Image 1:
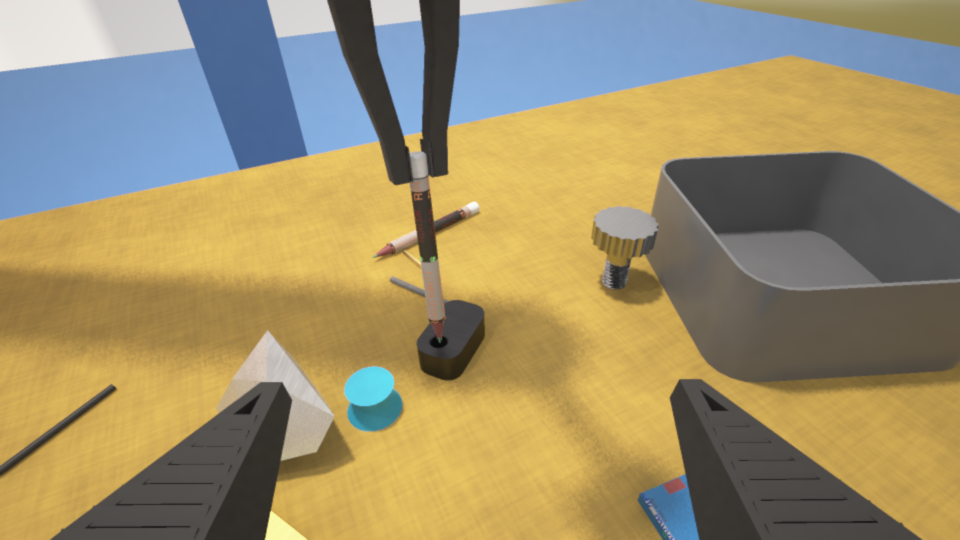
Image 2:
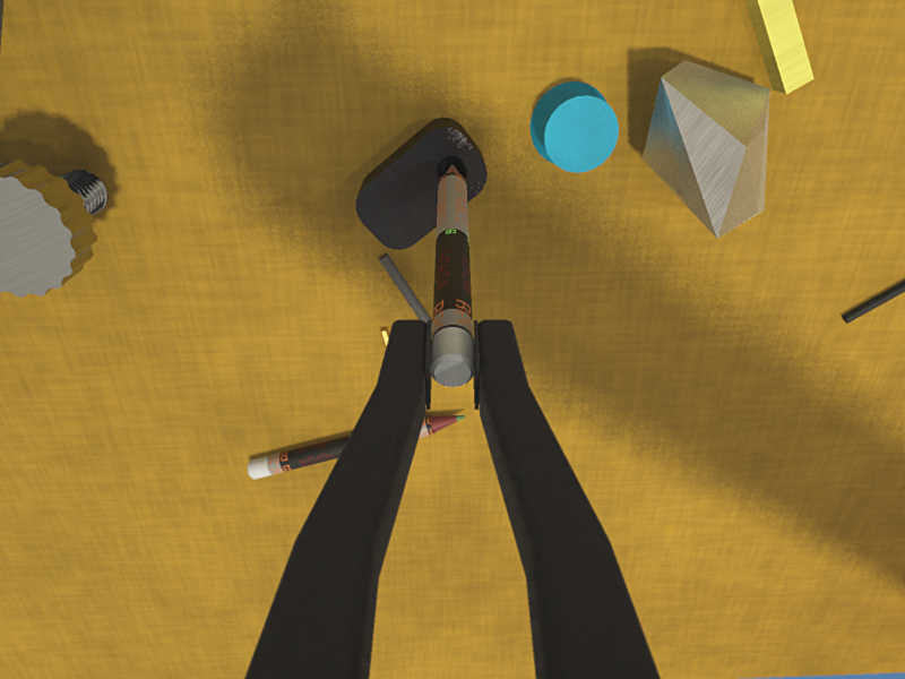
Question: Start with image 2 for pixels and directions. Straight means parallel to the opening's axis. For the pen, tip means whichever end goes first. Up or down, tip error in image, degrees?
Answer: Up 9°

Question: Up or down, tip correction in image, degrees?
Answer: Down 9°

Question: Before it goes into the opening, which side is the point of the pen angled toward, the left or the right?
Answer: It's angled toward the right.

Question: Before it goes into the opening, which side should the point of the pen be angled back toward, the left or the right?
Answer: It should be angled back toward the left.

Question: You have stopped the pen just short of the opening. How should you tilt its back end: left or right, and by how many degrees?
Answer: Right, 2°

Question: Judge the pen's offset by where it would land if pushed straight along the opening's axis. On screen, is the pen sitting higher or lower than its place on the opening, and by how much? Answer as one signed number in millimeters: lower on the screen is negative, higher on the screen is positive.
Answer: +3.1 mm
